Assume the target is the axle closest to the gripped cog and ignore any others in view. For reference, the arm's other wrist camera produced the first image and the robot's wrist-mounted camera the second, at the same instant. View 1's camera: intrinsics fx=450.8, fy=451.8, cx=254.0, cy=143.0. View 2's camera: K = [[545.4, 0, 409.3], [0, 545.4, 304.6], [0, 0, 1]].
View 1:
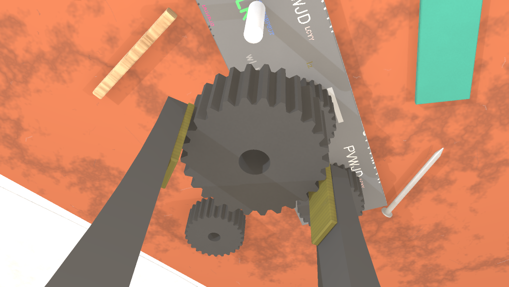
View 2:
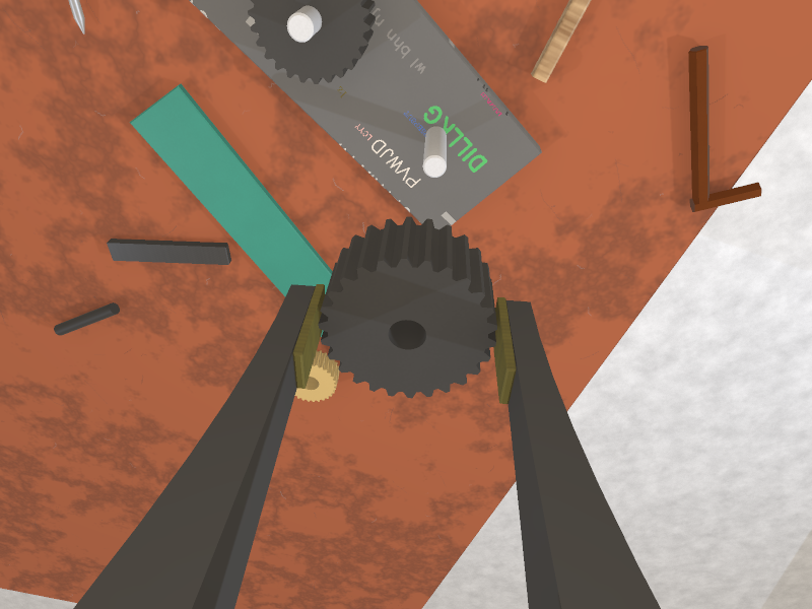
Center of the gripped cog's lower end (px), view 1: (257, 124)
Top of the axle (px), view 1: (253, 35)
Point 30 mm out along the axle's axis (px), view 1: (249, 61)
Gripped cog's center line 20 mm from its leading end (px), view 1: (254, 158)
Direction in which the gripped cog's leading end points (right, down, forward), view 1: [0.05, -0.59, 0.80]
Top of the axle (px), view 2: (434, 167)
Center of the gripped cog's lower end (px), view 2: (411, 288)
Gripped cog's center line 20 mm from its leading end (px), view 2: (407, 330)
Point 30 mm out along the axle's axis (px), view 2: (433, 198)
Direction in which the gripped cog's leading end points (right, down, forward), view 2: [0.05, -0.59, 0.80]
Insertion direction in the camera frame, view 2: [0.05, -0.59, 0.80]
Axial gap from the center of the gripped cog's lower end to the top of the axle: 83.5 mm
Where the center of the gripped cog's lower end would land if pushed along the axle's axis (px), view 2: (421, 176)
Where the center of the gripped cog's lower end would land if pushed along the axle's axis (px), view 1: (265, 32)
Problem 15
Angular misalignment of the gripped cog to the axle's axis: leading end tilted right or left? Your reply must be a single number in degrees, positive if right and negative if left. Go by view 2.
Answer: 0
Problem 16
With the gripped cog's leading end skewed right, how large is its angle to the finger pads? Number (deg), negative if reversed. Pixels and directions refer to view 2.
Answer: 0
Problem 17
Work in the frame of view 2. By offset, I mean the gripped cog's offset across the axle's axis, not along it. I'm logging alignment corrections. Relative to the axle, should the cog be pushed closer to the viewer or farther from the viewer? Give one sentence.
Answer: It should be pushed closer to the viewer.
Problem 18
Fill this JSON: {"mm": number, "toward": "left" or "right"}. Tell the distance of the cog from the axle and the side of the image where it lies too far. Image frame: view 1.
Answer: {"mm": 6.2, "toward": "right"}
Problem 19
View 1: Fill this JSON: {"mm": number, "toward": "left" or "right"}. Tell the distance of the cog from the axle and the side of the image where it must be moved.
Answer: {"mm": 6.2, "toward": "left"}
